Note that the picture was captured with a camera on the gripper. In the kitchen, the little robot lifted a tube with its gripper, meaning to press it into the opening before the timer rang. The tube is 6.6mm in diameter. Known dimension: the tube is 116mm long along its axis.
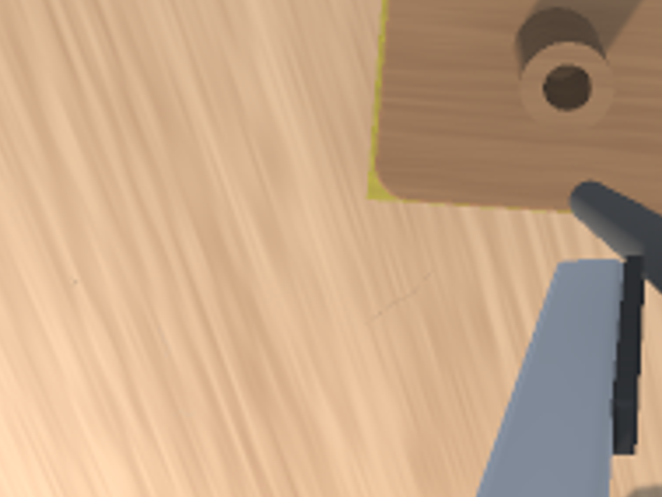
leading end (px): (590, 201)
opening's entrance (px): (567, 88)
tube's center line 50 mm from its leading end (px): (626, 227)
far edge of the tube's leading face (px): (596, 222)
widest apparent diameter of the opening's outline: 49 px
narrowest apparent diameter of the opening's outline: 46 px
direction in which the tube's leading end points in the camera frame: [-0.14, 0.00, 0.99]
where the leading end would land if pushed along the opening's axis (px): (572, 134)

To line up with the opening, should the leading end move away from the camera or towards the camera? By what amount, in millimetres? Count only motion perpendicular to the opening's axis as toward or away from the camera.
towards, 8 mm

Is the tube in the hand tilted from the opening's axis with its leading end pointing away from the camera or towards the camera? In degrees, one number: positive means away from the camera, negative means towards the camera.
16
